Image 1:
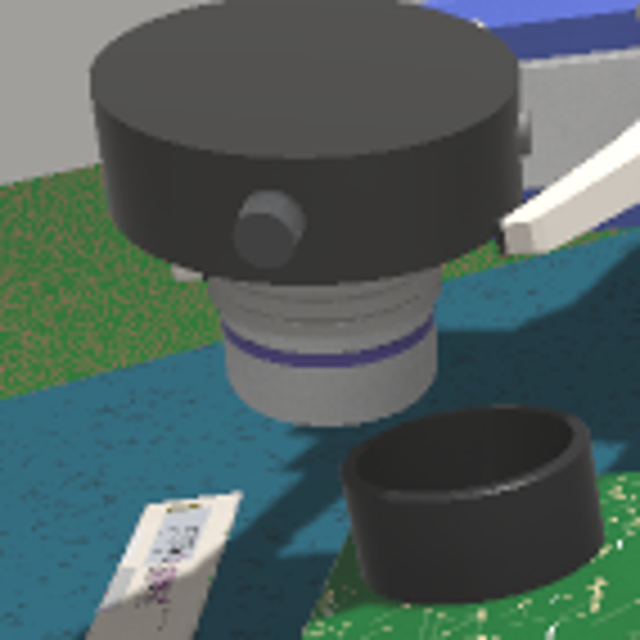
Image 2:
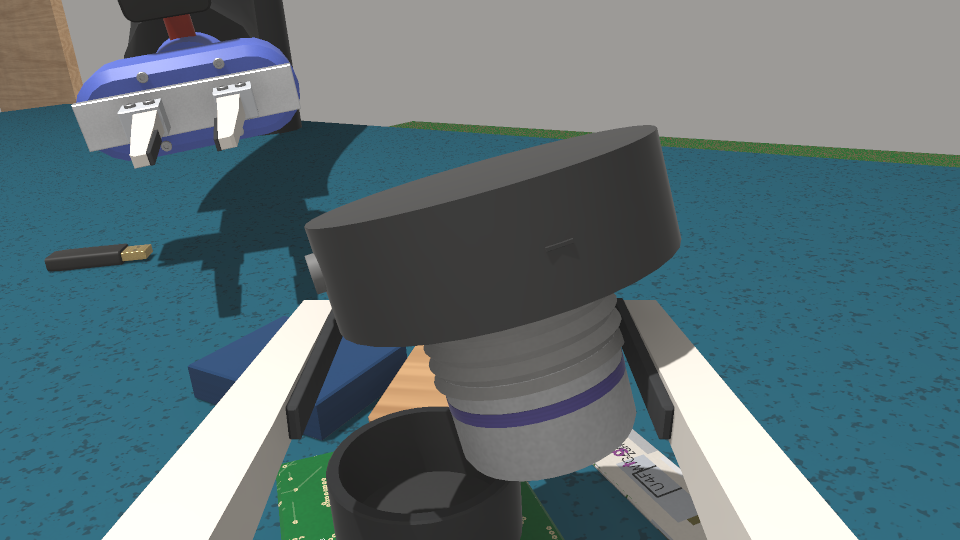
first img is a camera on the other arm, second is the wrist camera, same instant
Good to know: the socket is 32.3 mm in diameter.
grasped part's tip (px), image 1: [334, 374]
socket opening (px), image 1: [465, 448]
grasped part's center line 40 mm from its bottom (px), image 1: [313, 123]
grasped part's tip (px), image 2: [550, 433]
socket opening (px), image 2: [423, 456]
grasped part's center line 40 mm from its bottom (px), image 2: [490, 219]
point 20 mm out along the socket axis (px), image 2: [413, 364]
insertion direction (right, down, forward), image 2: [0.06, 0.94, 0.35]
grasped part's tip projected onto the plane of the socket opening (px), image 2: [551, 473]
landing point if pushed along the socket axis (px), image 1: [345, 427]
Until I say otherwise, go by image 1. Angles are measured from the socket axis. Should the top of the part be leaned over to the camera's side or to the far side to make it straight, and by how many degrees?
To the far side, 13 degrees.
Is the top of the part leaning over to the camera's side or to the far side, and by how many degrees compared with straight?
To the camera's side, 13 degrees.
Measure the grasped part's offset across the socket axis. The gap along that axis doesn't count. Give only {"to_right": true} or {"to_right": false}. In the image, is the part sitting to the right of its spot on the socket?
{"to_right": false}
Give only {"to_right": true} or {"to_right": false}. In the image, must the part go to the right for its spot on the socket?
{"to_right": true}
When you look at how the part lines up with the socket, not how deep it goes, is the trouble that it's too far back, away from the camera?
Yes
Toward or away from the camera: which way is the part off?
Away from the camera
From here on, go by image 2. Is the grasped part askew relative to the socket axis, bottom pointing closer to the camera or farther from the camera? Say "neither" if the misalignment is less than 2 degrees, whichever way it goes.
closer
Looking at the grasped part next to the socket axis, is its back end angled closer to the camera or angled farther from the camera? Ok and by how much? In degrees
farther, 8 degrees
